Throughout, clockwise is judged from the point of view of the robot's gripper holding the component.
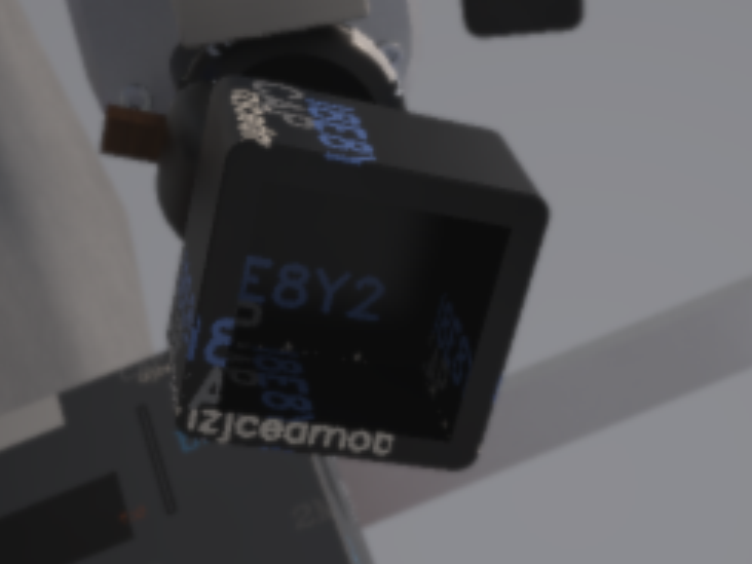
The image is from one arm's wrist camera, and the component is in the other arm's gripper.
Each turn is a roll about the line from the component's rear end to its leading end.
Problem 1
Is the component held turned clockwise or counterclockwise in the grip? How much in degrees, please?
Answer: 23° counterclockwise
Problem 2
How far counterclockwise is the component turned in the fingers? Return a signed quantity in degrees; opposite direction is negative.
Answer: 23
